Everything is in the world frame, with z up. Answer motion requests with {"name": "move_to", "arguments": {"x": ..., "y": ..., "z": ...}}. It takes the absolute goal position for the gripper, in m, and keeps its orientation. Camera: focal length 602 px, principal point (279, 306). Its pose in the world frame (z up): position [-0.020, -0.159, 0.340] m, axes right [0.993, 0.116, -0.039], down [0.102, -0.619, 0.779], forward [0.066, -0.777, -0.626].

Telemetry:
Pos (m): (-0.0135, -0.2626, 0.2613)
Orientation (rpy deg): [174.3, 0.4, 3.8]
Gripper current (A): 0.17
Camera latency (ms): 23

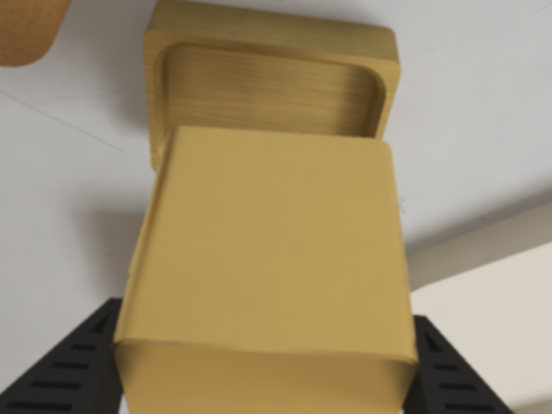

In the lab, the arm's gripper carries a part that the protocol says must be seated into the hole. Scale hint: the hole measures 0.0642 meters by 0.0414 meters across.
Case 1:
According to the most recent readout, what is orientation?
[174.3, 0.4, 3.8]
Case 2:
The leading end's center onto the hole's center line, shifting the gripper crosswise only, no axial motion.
{"name": "move_to", "arguments": {"x": -0.0178, "y": -0.2653, "z": 0.2613}}
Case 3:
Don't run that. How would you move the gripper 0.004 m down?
{"name": "move_to", "arguments": {"x": -0.0135, "y": -0.2626, "z": 0.2573}}
